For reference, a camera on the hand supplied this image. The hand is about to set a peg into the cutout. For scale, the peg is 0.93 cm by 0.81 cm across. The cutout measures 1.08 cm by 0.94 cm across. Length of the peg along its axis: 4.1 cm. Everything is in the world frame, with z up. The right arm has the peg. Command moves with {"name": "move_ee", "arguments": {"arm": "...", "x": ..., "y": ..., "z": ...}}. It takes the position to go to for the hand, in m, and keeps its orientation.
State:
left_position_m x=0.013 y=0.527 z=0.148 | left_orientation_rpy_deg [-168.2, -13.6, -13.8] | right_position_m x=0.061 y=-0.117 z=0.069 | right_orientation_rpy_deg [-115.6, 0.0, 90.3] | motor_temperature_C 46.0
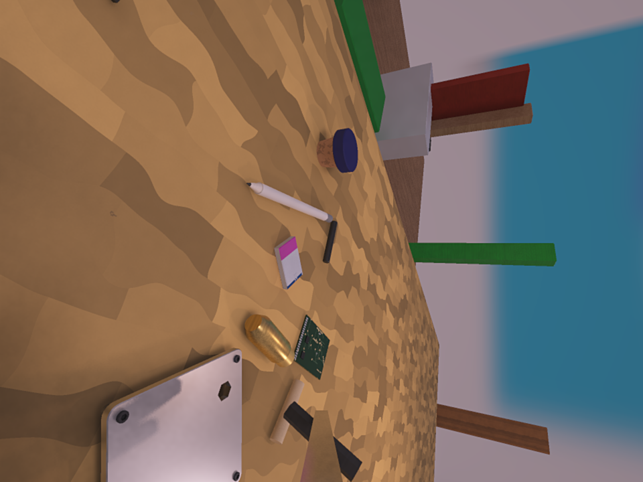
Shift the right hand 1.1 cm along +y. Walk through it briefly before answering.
Now at x=0.061 y=-0.117 z=0.069
Move by x=0.000 y=0.011 z=0.000
x: 0.061 + 0.000 = 0.061
y: -0.117 + 0.011 = -0.106
z: 0.069 + 0.000 = 0.069
Final answer: {"name": "move_ee", "arguments": {"arm": "right", "x": 0.061, "y": -0.106, "z": 0.069}}
